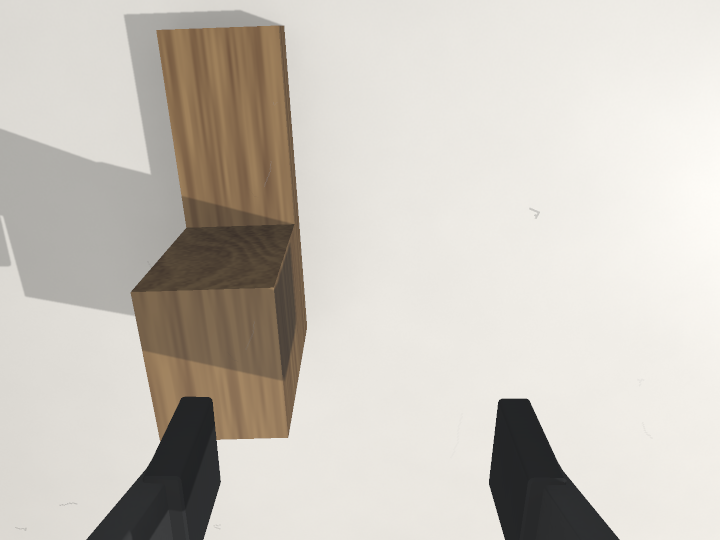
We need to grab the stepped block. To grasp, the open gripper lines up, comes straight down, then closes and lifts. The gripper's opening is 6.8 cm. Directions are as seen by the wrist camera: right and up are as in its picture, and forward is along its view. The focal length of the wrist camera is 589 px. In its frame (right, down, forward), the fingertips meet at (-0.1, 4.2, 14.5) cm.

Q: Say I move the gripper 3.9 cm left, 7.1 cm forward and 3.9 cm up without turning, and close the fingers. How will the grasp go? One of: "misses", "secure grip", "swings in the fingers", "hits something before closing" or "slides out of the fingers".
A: secure grip

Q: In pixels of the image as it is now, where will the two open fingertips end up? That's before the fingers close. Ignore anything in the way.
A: (157, 278) and (343, 279)
